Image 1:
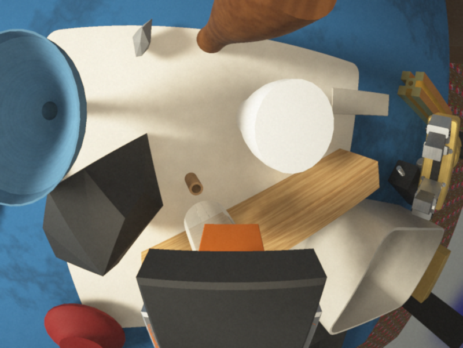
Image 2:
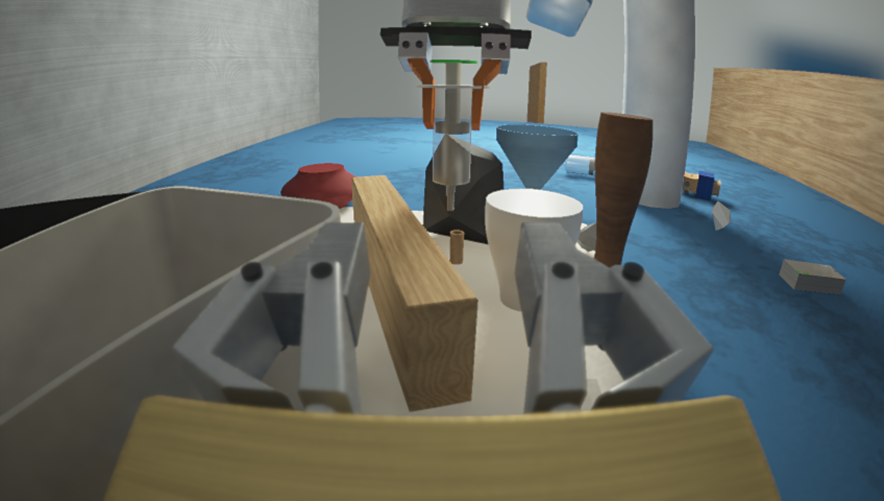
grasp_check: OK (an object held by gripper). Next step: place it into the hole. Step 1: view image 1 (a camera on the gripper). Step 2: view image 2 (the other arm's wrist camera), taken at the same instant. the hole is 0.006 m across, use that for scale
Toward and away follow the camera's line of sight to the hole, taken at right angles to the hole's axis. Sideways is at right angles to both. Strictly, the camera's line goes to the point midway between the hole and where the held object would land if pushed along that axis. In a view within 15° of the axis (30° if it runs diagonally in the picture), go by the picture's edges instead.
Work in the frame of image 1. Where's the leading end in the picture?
[198, 205]
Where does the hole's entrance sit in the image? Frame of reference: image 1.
[196, 188]
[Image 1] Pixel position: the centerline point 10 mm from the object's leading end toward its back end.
[202, 213]
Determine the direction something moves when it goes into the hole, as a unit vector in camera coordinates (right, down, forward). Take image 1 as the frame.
[-0.32, -0.30, 0.90]
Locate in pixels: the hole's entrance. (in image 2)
[457, 232]
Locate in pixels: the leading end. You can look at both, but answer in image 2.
[450, 209]
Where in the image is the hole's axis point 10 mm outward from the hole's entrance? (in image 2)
[457, 217]
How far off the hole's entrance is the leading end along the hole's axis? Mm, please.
14.5 mm
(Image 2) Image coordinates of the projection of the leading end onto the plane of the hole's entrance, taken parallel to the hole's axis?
[449, 231]
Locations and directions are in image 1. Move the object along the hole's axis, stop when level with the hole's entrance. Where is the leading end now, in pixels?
[194, 196]
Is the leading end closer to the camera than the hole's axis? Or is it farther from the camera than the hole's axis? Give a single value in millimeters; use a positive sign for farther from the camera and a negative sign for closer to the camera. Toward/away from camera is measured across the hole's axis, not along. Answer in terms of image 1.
3.9
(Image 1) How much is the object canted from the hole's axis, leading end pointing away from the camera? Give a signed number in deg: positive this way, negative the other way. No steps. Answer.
0
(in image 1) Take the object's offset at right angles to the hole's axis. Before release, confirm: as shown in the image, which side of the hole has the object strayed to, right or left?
Left
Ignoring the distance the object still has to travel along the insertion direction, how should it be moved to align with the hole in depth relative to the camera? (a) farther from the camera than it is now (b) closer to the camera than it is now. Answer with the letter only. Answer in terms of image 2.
b
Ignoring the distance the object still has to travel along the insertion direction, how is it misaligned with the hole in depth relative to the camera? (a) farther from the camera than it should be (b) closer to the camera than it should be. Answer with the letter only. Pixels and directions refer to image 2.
a
